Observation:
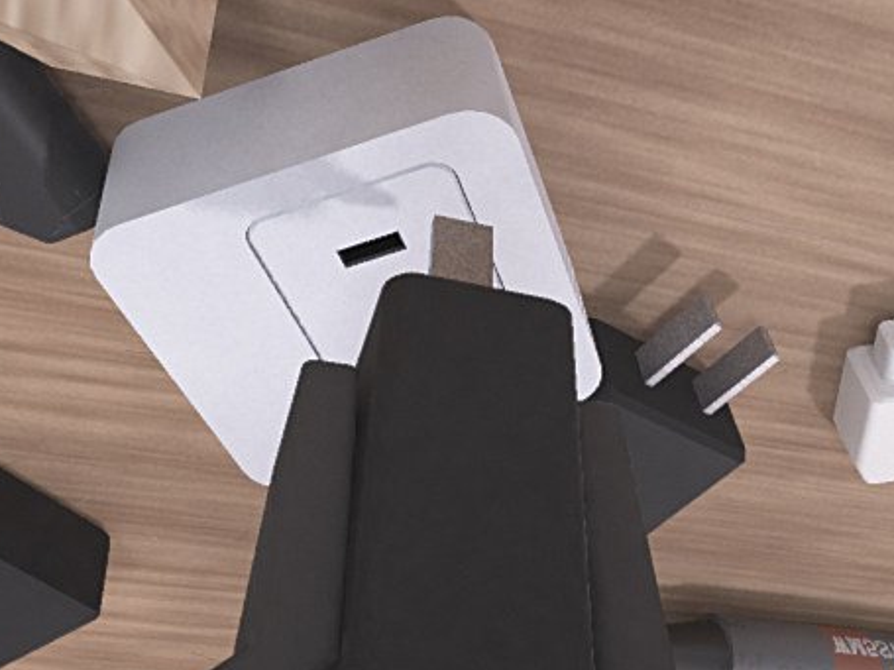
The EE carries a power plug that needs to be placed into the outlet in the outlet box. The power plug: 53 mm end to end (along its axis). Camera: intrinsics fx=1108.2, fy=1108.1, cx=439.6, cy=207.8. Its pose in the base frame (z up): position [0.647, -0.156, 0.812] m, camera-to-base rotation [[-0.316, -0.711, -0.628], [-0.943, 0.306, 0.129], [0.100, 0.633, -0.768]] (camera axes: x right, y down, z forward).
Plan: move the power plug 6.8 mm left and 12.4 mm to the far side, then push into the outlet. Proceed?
Not yet. Swing the power plug's back end 8° right and 5° to the near side, pivoting on its tip. Roll it 33° counterclockwise, as seen from its back end. Then make that move, and push it straight in.
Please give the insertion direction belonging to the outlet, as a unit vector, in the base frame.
[0.00, 0.00, -1.00]
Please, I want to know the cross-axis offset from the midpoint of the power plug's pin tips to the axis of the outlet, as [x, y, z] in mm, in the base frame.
[-10.4, 9.7, 0.0]
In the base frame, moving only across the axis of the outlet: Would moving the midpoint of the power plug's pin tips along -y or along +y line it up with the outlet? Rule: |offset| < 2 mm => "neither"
+y
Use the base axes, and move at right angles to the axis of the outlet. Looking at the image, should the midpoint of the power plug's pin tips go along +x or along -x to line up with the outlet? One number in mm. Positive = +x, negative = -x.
-10.4
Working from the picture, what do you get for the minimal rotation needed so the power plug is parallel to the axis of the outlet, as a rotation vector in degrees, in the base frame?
[9, 3, 0]
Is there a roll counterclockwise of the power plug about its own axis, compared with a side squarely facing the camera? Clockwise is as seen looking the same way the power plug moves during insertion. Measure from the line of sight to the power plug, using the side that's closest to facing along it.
No
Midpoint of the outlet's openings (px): [390, 285]
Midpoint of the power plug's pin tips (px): [447, 261]
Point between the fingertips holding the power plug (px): [440, 442]
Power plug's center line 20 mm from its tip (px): [440, 416]
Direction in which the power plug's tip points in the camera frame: [0.04, -0.71, 0.71]
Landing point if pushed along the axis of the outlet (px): [437, 200]
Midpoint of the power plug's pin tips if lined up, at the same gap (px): [396, 348]
